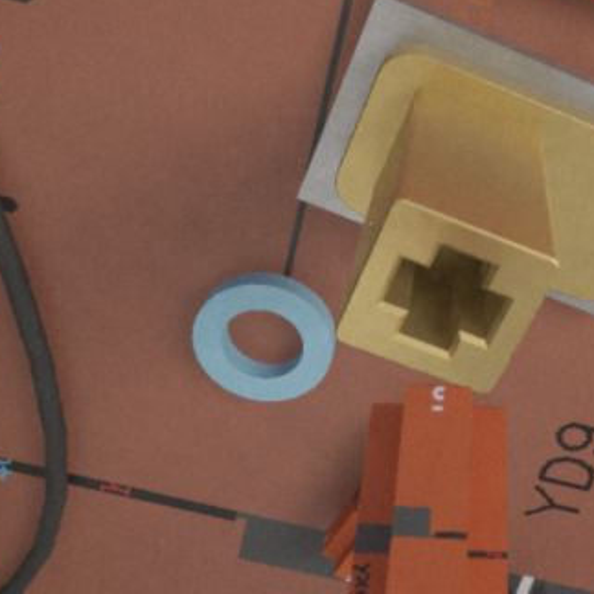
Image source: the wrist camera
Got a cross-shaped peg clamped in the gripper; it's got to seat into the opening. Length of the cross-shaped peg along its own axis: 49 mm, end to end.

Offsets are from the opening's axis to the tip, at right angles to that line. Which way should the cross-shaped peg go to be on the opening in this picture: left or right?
left

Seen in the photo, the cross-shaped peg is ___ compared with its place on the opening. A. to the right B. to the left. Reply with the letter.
A

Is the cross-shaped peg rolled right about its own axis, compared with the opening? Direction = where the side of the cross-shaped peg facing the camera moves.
No

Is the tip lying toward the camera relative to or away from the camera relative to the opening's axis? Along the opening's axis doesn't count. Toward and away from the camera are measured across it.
Away

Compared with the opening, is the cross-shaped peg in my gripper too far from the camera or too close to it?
It's too far from the camera.

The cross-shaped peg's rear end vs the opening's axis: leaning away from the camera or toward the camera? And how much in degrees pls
Away, 18.8°
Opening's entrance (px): (444, 302)
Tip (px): (439, 420)
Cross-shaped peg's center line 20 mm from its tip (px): (430, 573)
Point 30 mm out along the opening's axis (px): (433, 431)
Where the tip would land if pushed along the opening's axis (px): (448, 312)
